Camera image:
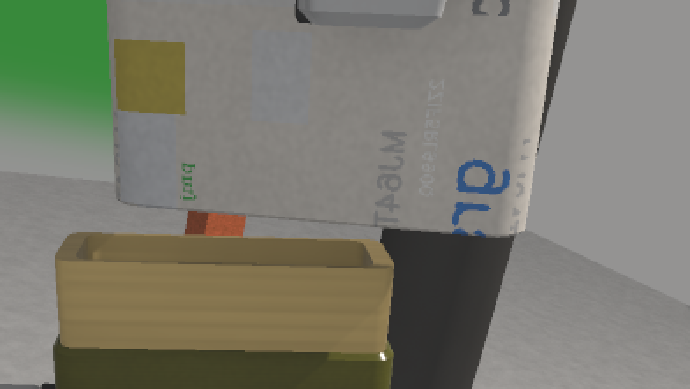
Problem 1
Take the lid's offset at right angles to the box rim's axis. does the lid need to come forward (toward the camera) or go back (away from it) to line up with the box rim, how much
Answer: back, 8.2 mm
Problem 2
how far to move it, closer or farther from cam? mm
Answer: farther, 8.2 mm
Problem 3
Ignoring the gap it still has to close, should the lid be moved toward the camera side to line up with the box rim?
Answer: No
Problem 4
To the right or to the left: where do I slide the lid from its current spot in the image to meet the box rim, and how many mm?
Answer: To the left, 9.8 mm
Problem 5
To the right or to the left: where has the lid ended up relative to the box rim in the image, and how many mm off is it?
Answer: To the right, 9.8 mm
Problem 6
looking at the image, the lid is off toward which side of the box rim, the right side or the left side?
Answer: the right side
